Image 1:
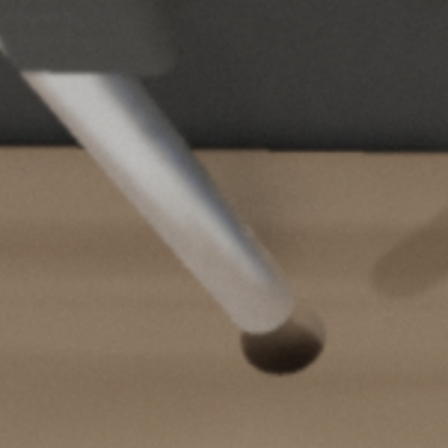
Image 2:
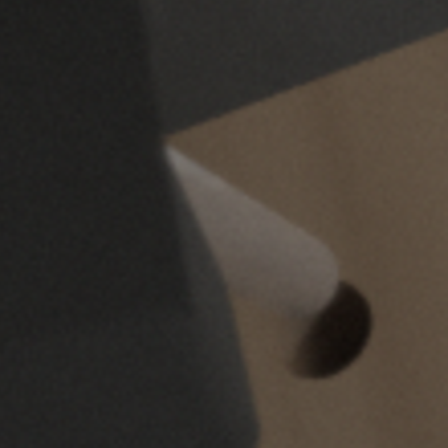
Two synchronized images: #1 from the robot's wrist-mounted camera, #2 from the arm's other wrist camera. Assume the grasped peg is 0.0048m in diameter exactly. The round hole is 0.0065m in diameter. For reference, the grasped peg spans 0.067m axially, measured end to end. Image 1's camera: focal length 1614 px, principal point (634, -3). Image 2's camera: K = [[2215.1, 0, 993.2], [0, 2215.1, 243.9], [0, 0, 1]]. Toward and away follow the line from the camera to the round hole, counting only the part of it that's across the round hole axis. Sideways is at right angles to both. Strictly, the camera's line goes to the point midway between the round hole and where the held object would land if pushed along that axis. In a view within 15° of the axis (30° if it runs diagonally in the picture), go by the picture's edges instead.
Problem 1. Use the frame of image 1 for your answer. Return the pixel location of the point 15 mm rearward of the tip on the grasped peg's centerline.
(185, 205)
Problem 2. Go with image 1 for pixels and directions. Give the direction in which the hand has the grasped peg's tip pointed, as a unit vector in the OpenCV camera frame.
[0.16, 0.58, 0.80]
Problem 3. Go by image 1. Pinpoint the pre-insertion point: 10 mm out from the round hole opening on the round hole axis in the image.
(275, 267)
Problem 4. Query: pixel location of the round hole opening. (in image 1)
(283, 337)
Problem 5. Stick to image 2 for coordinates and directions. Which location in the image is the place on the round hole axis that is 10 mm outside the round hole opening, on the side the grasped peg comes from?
(248, 268)
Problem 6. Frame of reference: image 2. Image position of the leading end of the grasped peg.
(297, 277)
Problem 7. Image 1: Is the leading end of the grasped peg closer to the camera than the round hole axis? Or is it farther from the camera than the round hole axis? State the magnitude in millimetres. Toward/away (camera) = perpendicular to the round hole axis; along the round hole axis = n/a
1.8 mm closer
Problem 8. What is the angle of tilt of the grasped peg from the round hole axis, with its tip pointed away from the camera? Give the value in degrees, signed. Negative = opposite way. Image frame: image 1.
2
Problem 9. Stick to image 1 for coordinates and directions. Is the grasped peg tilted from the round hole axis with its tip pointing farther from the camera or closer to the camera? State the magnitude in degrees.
2 degrees farther
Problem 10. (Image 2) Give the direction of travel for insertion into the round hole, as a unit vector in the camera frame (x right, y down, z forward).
[0.12, 0.37, 0.92]
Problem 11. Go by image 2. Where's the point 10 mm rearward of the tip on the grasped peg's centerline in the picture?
(247, 250)
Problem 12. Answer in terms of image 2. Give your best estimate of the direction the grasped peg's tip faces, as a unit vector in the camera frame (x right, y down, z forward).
[-0.05, 0.16, 0.99]
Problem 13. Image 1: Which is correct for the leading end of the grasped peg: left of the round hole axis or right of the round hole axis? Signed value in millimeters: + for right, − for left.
-1.0
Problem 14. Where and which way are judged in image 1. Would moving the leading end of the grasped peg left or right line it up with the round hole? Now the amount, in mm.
1.0 mm right
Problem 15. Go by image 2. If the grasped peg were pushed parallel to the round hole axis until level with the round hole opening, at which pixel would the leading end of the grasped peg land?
(353, 326)
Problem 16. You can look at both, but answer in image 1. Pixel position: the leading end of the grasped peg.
(265, 304)
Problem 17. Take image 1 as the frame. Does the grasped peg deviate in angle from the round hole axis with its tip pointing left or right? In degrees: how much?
16 degrees right
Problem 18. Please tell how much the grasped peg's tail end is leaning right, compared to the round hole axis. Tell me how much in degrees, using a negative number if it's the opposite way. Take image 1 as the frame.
-16
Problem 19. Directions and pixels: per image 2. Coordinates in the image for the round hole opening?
(320, 328)
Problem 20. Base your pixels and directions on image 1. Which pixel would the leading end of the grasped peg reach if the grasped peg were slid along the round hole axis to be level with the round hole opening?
(273, 360)
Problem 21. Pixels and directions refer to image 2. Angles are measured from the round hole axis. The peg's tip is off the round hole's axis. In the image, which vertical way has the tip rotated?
Up
